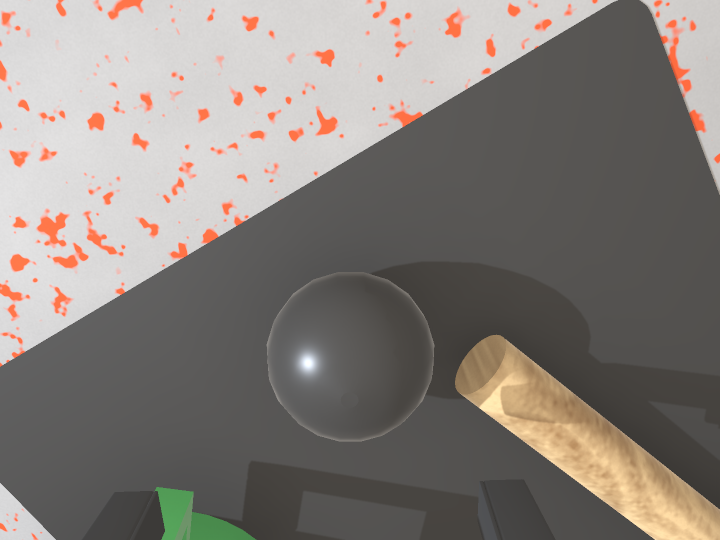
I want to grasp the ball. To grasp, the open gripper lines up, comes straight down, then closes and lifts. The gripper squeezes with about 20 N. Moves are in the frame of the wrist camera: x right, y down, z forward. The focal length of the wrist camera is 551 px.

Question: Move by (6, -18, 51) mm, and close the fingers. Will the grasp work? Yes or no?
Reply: Yes

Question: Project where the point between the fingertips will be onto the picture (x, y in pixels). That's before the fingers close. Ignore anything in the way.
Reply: (352, 367)

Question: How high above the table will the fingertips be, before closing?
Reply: 27 mm

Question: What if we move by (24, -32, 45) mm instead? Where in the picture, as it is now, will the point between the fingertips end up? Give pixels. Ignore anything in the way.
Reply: (418, 317)

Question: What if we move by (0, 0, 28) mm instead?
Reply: (328, 457)

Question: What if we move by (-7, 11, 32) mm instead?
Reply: (300, 496)
